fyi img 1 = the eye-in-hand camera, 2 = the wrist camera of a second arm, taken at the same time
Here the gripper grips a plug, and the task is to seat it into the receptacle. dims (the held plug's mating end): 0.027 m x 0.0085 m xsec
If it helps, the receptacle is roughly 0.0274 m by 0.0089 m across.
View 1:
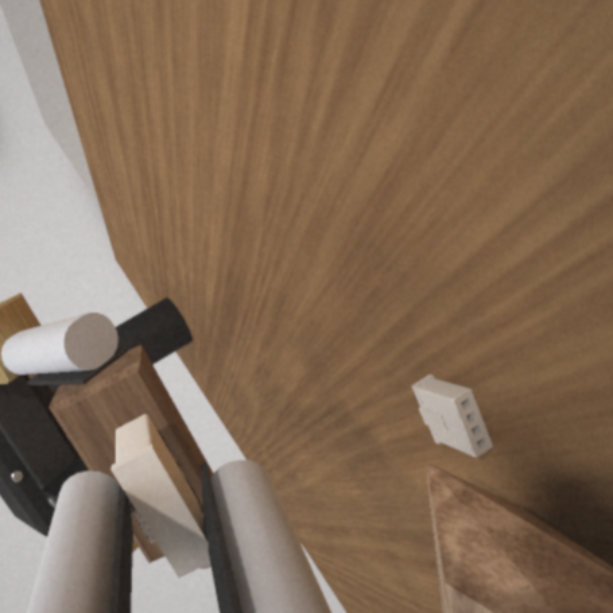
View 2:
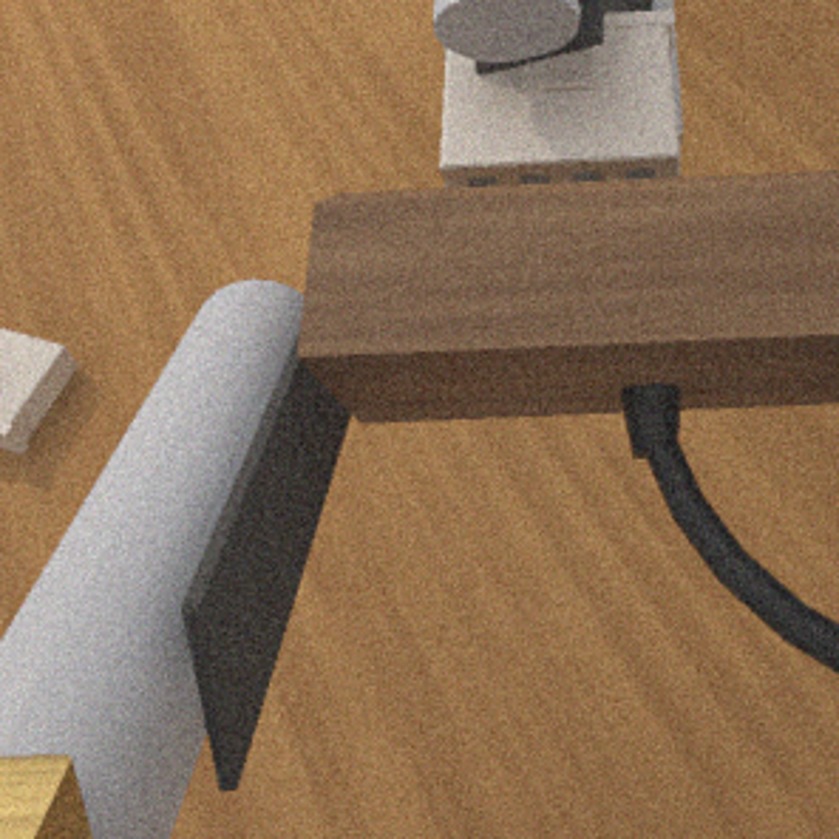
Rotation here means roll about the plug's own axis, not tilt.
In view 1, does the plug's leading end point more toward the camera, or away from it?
Away
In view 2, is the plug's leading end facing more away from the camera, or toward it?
Toward
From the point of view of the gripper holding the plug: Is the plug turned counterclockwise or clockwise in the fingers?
Counterclockwise
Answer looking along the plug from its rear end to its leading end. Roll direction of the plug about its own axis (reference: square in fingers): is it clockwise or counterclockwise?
Counterclockwise
